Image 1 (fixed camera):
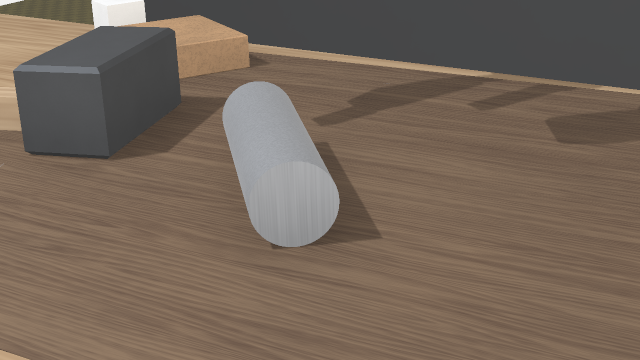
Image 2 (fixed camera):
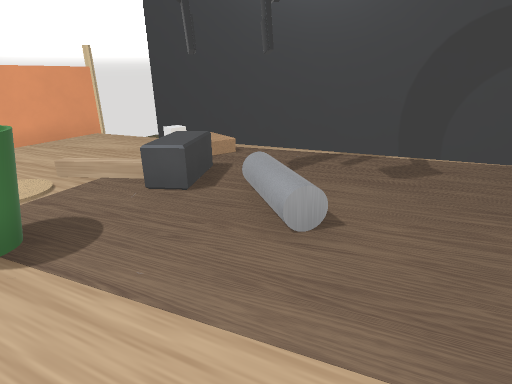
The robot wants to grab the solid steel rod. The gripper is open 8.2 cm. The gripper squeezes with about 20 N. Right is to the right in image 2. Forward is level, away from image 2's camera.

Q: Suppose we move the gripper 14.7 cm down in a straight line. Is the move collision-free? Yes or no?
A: No
